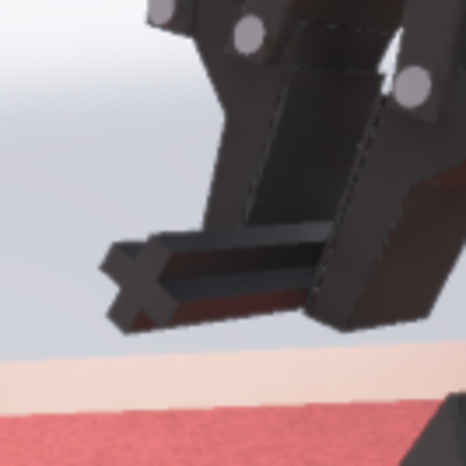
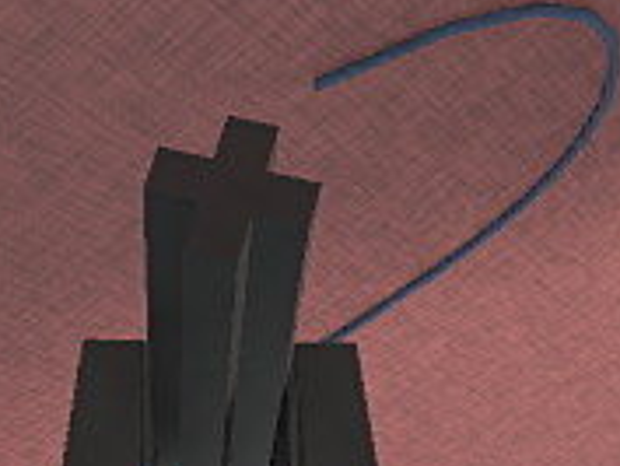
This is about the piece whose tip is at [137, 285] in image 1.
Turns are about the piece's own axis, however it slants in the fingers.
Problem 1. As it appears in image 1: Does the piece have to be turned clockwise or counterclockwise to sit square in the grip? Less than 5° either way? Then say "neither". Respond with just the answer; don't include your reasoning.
Counterclockwise
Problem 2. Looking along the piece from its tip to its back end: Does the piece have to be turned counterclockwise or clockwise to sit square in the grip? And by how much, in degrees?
Counterclockwise, 15°
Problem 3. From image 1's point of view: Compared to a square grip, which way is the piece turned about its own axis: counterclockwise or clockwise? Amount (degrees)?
Clockwise, 15°
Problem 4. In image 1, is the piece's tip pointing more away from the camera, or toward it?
Toward
